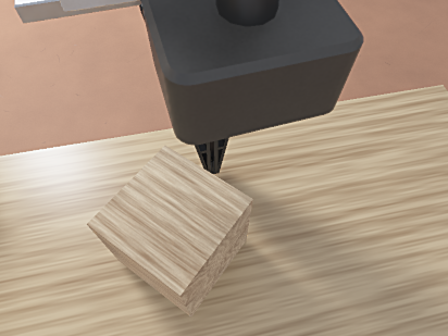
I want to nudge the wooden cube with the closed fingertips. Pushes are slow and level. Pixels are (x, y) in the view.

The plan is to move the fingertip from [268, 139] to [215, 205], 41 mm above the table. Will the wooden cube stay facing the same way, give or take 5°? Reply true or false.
false

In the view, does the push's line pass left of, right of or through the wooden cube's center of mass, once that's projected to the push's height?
Right of it

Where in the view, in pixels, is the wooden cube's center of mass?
[178, 233]

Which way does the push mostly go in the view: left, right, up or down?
down
